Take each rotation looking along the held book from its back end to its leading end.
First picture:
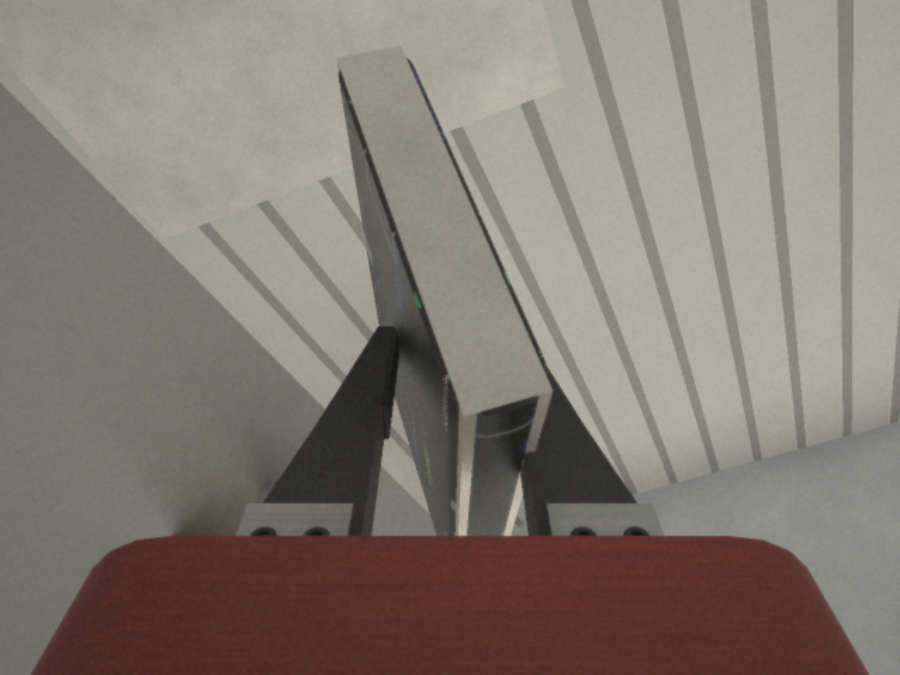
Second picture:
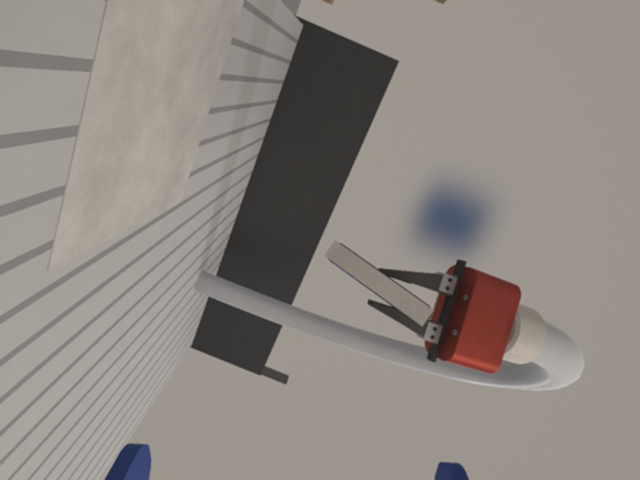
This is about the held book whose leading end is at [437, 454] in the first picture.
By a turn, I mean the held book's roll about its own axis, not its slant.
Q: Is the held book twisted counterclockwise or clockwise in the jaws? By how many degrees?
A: 17° counterclockwise
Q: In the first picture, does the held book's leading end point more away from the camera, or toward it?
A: away
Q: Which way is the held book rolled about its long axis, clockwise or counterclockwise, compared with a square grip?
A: counterclockwise
